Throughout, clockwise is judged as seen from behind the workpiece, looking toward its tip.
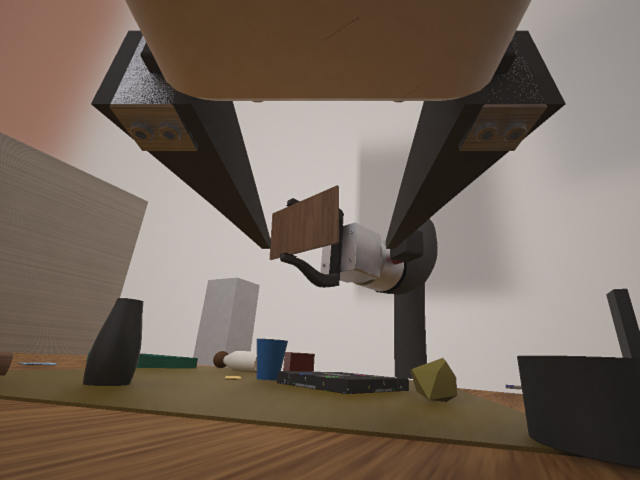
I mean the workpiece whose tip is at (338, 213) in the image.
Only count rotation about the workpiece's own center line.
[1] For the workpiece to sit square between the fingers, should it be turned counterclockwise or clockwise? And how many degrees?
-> Counterclockwise, 5 deg
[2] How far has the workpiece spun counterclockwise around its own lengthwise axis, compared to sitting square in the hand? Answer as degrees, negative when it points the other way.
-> -5
